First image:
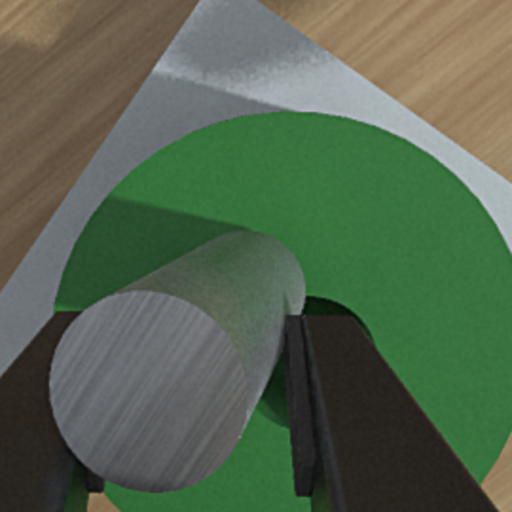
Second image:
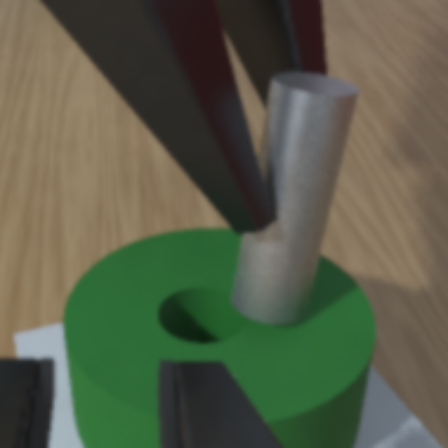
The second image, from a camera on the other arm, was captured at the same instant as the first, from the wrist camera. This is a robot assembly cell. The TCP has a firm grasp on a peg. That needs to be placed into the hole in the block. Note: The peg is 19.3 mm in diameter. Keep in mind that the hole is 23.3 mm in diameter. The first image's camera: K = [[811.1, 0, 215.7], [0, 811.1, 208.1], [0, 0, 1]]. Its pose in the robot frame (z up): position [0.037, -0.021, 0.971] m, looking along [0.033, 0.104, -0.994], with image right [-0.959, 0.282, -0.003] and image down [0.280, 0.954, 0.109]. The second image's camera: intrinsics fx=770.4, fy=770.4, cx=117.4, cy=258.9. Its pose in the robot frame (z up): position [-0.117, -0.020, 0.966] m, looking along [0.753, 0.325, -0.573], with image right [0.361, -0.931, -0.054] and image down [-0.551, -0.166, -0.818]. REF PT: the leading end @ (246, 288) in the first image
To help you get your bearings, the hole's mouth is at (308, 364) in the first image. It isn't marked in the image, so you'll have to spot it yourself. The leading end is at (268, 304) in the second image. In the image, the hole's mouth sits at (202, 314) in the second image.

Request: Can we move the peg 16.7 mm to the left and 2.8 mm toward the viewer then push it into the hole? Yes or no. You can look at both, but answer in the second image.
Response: No. Tilt the peg's tail end 7° to the left and 9° toward the viewer, pivoting on its leading end. Then make that move, and guide it straight in.
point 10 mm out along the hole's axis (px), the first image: (315, 383)
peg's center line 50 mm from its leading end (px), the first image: (167, 371)
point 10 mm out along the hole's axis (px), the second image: (202, 283)
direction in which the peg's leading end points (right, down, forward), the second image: [-0.09, 0.89, 0.46]
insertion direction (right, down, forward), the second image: [0.05, 0.82, 0.57]
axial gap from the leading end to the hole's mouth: 2.1 mm
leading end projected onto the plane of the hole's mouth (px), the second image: (267, 310)
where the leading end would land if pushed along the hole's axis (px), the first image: (245, 286)
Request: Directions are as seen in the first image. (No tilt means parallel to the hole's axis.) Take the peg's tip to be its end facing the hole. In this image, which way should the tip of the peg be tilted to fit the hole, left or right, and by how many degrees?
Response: Left, 10 degrees
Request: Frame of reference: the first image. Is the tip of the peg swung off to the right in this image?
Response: Yes.
